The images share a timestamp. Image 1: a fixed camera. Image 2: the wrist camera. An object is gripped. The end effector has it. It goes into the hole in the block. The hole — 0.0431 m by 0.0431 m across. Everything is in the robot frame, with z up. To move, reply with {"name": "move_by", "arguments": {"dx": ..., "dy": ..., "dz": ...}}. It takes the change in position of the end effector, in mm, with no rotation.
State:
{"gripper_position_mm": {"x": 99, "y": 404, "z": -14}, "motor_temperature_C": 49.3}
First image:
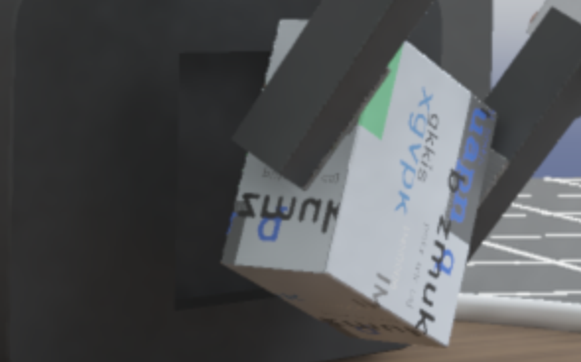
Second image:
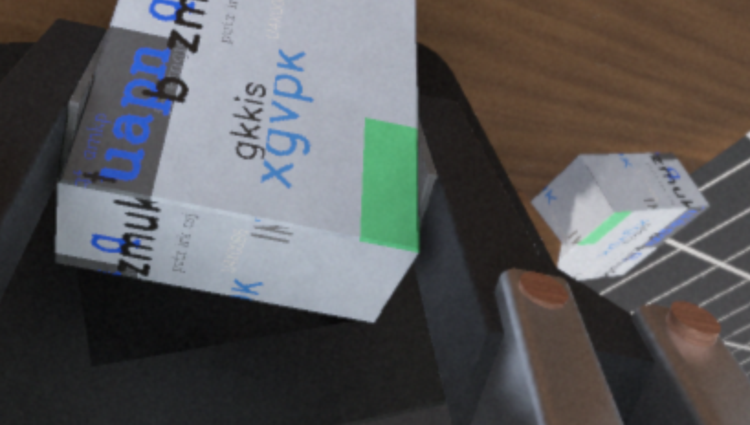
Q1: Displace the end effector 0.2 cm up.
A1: {"name": "move_by", "arguments": {"dx": 0, "dy": 0, "dz": 2}}

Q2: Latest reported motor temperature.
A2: 49.3 C
